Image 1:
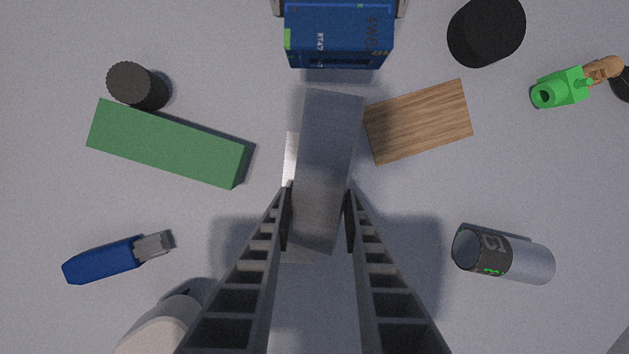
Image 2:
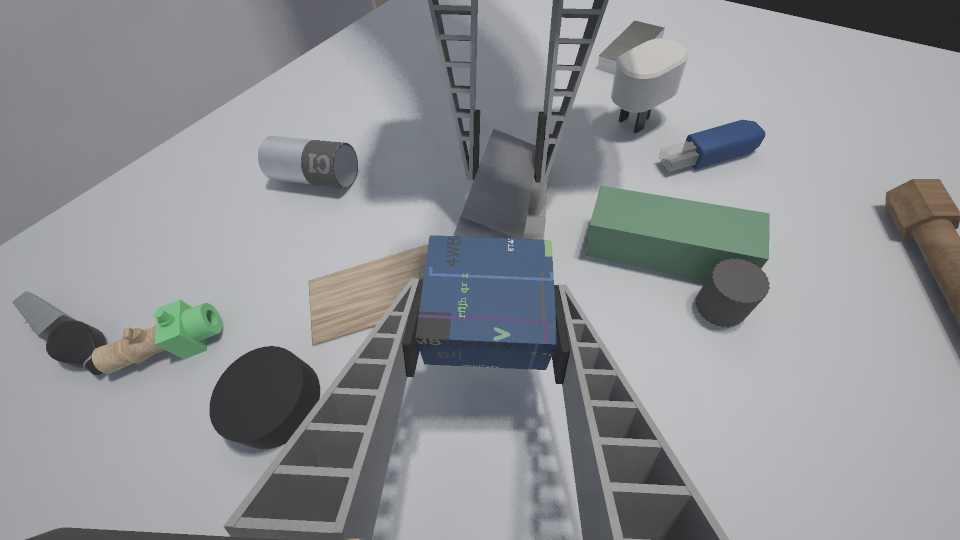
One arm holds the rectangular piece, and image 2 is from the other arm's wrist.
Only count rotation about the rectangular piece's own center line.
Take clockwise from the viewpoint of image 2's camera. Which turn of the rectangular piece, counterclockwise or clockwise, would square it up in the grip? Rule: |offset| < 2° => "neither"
counterclockwise

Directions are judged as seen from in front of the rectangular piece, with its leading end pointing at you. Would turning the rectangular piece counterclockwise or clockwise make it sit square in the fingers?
counterclockwise
